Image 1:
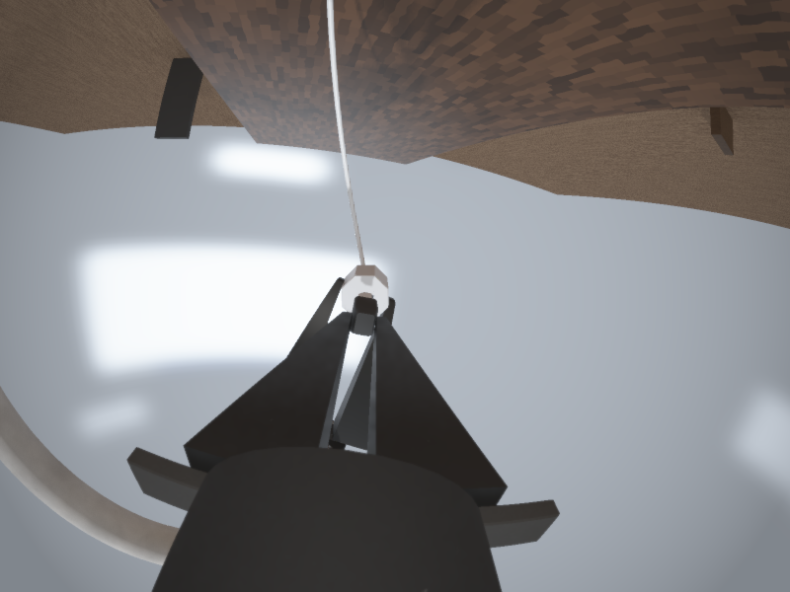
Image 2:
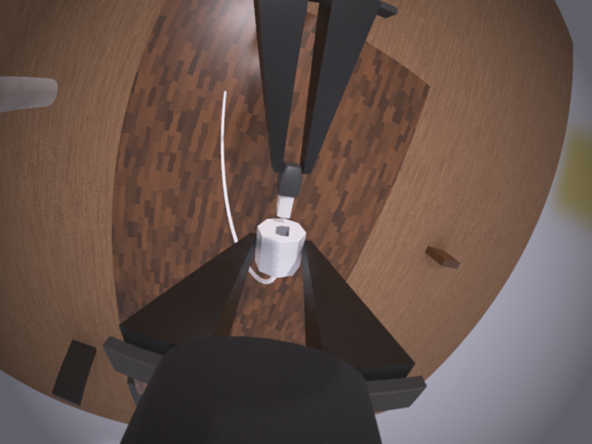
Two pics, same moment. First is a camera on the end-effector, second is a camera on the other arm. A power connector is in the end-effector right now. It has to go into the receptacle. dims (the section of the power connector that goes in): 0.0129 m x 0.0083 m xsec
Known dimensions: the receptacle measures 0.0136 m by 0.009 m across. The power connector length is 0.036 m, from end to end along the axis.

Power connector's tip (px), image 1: [363, 301]
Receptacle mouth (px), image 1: [364, 301]
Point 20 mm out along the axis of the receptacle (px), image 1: [363, 312]
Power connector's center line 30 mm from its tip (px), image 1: [363, 320]
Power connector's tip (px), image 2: [282, 213]
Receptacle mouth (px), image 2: [282, 230]
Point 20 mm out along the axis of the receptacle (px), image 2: [286, 204]
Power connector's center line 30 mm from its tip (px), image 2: [290, 172]
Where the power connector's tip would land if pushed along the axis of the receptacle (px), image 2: [280, 227]
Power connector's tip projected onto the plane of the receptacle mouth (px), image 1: [363, 295]
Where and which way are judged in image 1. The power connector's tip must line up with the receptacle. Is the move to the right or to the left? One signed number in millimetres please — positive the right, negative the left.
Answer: 0.6
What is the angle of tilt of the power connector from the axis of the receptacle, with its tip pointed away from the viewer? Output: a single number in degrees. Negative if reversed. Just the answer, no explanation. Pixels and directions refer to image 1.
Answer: -1
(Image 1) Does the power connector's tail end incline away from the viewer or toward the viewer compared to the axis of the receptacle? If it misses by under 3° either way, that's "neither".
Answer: neither
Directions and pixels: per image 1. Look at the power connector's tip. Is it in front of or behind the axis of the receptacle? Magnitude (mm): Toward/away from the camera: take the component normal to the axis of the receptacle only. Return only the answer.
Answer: In front, 4.4 mm
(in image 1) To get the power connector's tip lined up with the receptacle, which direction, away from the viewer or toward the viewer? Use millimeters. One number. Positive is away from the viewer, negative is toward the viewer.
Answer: 4.4
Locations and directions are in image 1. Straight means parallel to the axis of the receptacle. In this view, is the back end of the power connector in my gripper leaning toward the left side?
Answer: No
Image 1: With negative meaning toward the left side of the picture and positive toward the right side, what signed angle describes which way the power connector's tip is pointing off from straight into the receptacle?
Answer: -3°
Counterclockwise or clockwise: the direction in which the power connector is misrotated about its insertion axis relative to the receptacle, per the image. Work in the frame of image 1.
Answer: counterclockwise
